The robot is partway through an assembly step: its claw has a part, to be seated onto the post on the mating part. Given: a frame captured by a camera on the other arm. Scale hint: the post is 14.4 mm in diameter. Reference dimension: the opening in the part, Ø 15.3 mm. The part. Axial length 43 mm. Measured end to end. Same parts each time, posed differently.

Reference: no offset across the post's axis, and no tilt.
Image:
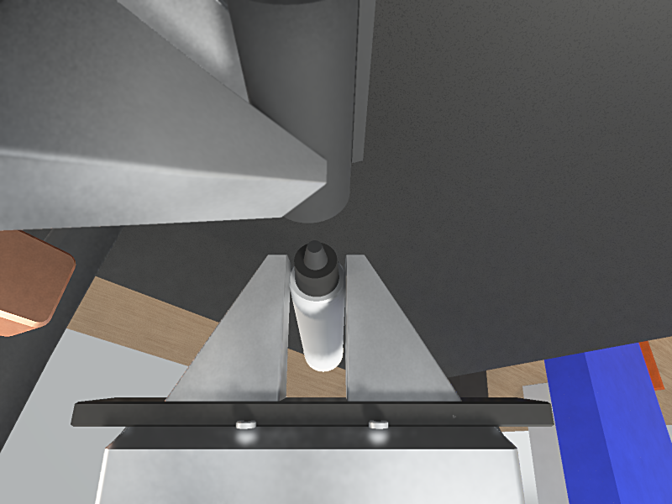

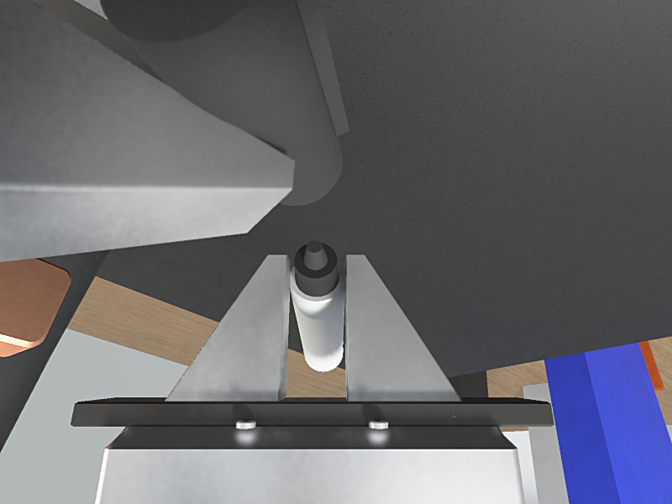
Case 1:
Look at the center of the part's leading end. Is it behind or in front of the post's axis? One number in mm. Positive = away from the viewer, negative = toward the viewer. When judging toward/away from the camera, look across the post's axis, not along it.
-1
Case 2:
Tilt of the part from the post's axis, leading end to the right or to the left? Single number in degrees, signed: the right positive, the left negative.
12
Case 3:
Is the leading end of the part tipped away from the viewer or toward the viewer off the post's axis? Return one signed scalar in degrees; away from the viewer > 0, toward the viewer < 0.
19
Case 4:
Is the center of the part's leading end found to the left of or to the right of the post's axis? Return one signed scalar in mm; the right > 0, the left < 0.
-2
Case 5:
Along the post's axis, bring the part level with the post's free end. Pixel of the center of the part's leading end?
[308, 249]
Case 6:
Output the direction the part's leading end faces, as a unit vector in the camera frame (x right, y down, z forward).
[0.16, 0.23, 0.96]
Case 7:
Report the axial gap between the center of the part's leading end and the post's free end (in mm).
32 mm

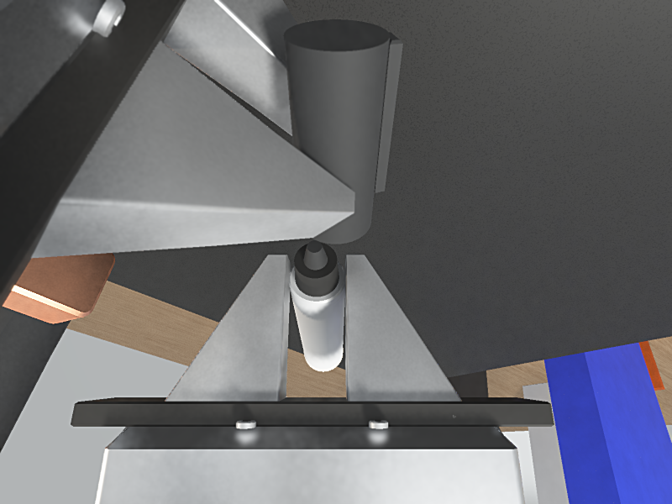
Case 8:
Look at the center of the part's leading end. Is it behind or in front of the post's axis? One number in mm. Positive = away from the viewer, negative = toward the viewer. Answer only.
1
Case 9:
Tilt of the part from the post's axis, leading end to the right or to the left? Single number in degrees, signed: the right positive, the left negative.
-1
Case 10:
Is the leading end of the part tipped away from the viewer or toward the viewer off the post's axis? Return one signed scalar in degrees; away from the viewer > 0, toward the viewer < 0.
-10
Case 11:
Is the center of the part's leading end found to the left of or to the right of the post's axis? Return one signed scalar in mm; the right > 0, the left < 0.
6
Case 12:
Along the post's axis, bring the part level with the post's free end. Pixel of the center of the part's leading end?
[335, 244]
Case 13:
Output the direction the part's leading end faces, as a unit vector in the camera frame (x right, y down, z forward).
[-0.01, 0.70, 0.72]
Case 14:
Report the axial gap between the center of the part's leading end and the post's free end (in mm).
11 mm
